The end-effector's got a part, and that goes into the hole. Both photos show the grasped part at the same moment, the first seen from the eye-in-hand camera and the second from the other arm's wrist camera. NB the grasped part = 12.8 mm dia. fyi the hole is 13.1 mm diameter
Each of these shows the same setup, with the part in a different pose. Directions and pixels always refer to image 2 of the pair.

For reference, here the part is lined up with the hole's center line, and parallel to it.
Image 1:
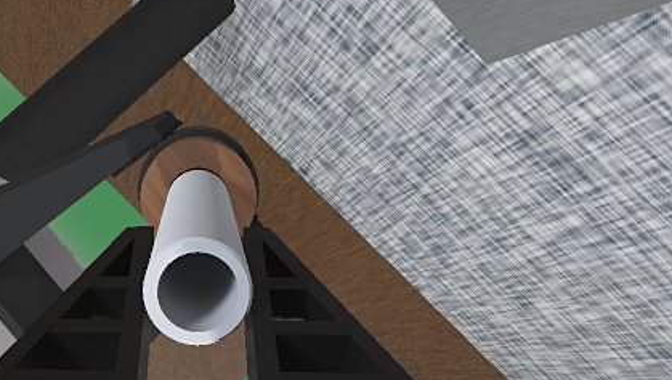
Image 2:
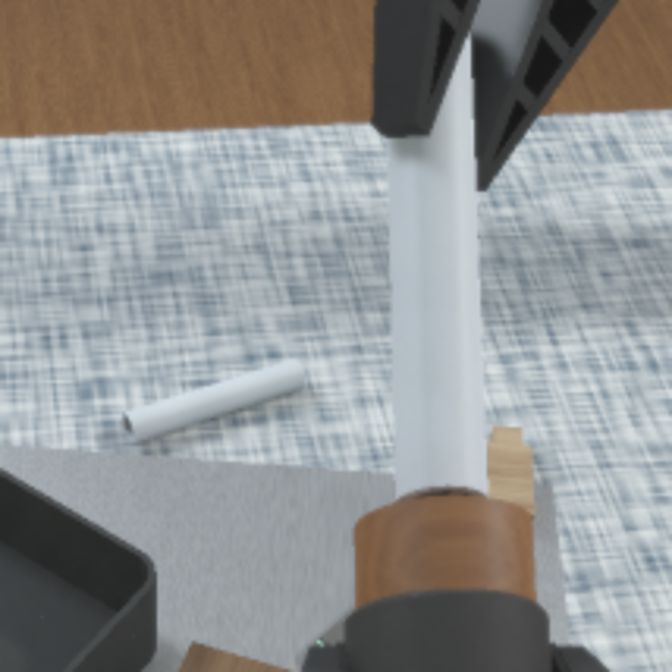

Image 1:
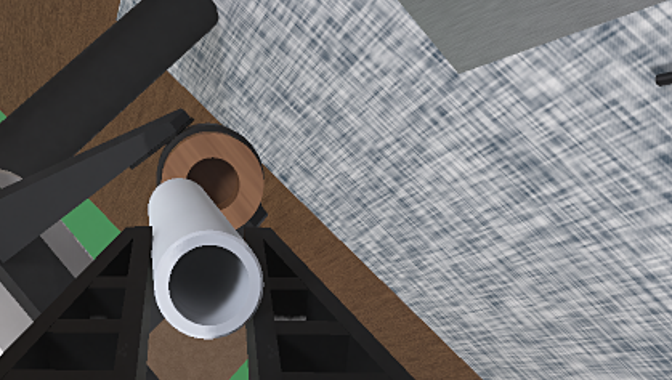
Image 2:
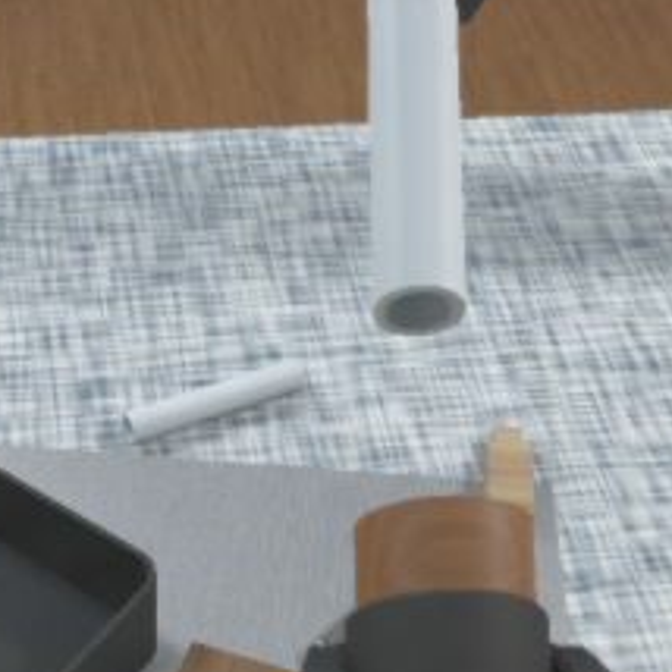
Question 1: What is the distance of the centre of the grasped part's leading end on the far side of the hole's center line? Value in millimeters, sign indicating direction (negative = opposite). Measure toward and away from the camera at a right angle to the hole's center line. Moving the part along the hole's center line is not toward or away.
-8
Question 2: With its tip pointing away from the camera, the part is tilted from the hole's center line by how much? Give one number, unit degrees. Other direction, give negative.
-2
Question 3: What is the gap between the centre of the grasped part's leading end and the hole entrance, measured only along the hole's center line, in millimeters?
28

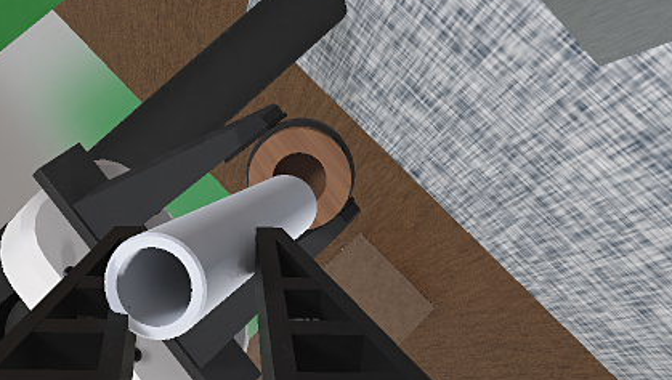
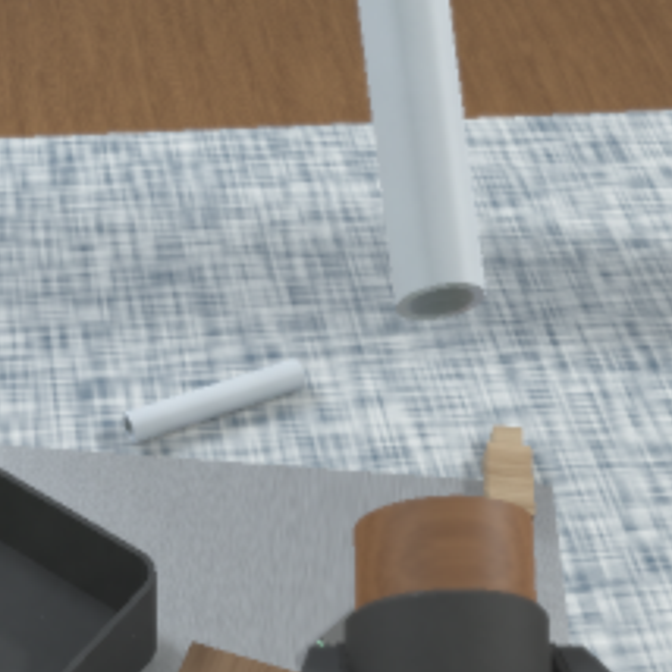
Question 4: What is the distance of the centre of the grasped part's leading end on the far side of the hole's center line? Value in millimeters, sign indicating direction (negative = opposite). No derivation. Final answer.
-3
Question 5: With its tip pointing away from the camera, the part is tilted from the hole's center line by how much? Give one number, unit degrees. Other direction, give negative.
8
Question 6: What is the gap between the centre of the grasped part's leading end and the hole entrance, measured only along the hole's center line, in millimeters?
33

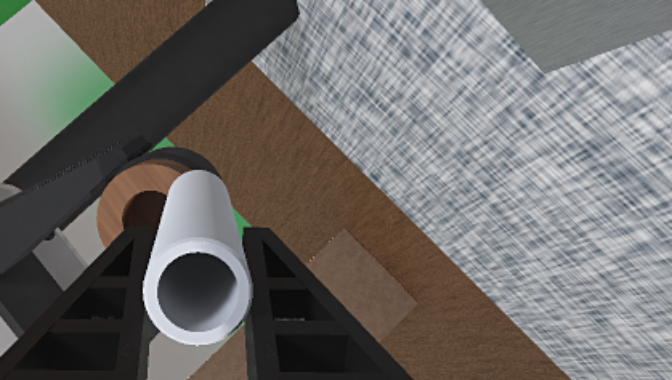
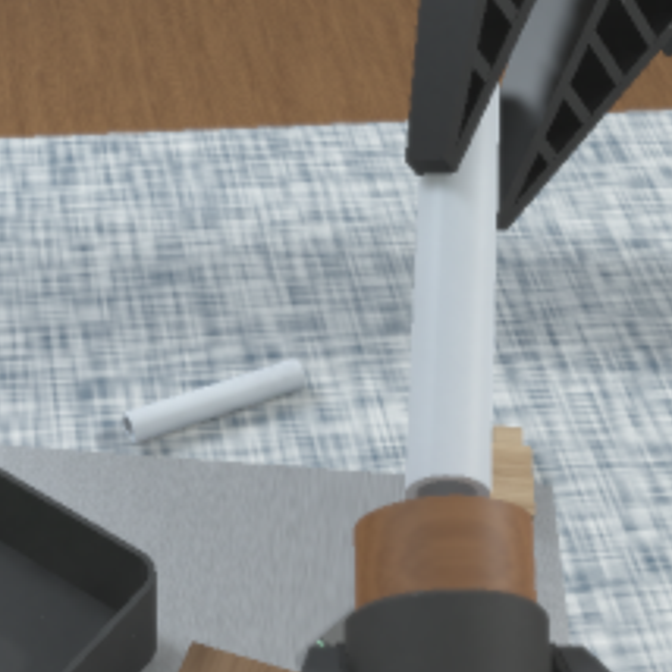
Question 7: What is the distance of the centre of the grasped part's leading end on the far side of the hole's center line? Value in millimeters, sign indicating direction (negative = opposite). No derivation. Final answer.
13
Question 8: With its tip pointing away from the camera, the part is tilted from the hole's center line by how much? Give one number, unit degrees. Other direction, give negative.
-6
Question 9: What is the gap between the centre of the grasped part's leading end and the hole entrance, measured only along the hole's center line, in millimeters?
10

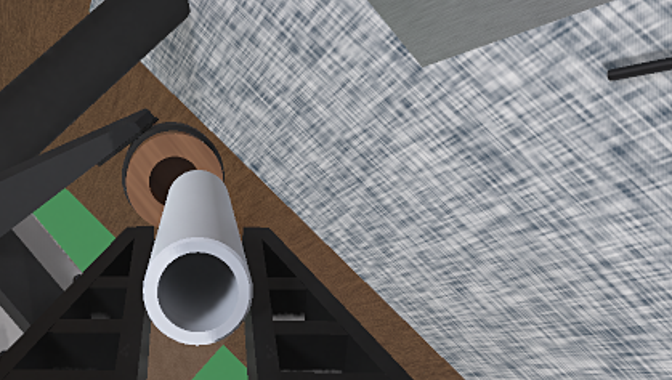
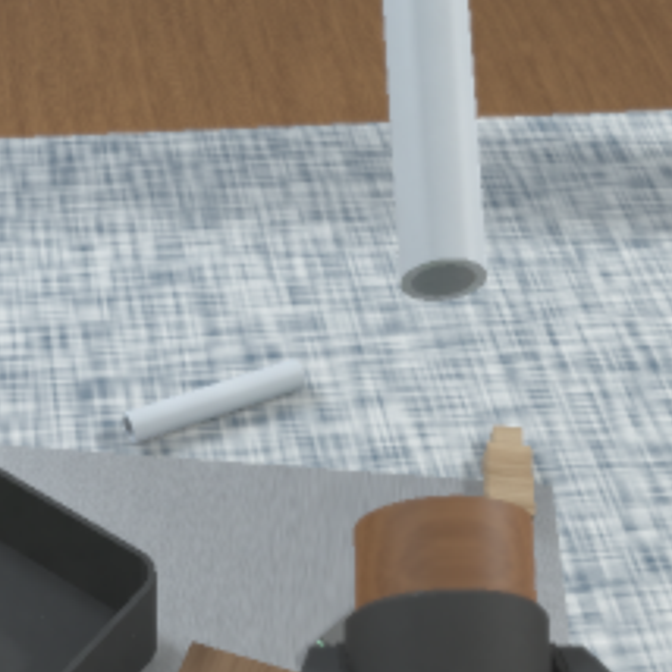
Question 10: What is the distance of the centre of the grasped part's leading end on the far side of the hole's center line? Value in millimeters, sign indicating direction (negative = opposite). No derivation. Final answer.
4
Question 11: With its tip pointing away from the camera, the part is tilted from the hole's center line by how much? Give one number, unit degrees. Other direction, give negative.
3
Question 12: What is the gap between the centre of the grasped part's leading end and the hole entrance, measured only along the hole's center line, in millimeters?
40

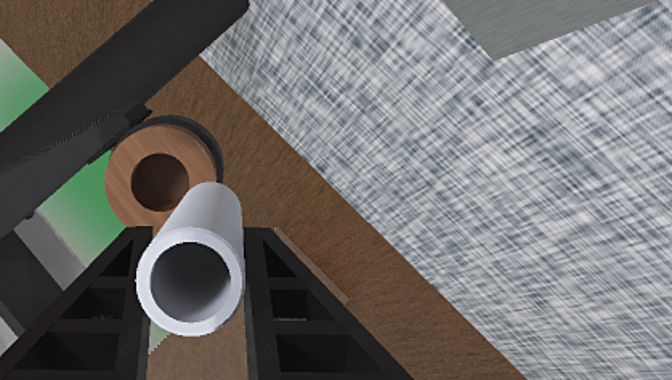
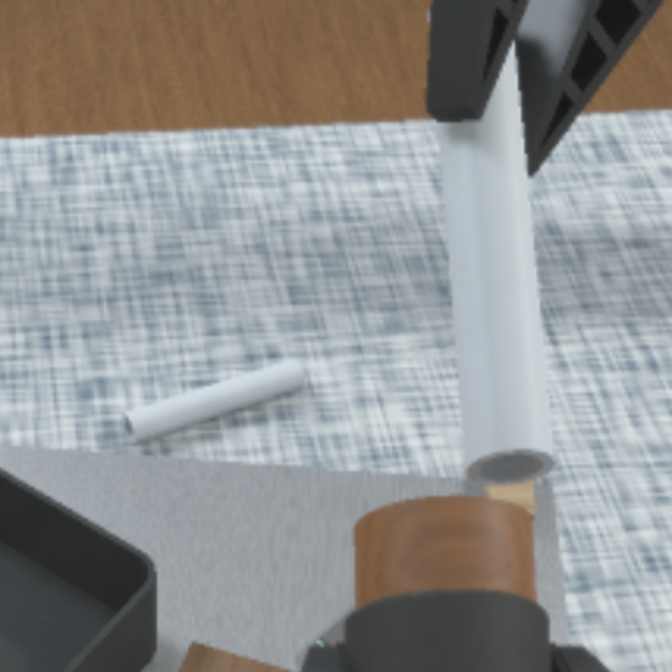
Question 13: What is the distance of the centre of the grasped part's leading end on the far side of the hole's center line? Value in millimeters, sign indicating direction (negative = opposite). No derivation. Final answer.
8
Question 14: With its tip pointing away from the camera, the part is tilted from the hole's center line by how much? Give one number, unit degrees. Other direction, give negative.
-1
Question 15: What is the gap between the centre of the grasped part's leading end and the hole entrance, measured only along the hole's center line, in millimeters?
11
